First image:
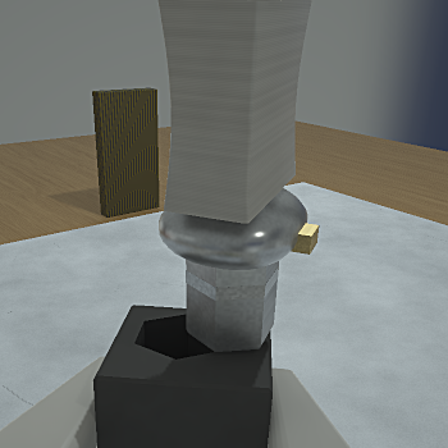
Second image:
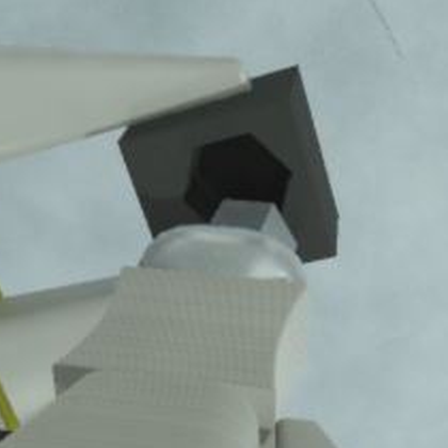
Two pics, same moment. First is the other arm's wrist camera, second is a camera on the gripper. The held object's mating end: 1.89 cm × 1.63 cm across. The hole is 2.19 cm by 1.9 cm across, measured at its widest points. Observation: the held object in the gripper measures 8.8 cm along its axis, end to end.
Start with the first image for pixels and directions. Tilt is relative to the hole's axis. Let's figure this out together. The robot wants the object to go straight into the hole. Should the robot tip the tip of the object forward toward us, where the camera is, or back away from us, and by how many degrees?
Forward toward us, 5 degrees.

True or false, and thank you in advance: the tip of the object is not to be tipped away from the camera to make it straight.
True

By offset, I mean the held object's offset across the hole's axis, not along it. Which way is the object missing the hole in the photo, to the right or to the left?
It's missing it to the right.

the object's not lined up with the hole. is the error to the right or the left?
to the right

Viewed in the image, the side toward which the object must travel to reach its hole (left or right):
Left

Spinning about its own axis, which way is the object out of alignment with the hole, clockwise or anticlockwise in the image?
It's out clockwise.

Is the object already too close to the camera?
Yes

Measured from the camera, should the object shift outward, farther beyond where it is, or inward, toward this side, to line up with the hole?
Outward

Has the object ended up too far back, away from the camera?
No
